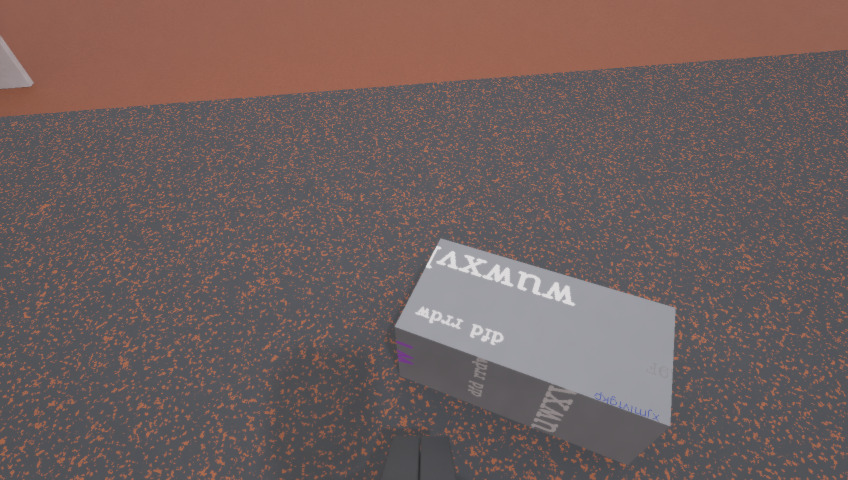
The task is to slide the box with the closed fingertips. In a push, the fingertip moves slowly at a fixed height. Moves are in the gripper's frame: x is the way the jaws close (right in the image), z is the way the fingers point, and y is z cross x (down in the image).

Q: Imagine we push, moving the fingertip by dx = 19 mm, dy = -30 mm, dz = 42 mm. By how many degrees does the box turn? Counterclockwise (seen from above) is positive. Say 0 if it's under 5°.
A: -33

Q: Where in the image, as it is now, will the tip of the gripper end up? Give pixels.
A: (474, 305)

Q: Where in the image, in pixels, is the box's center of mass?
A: (528, 344)

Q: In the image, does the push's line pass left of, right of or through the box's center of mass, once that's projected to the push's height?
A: Left of it
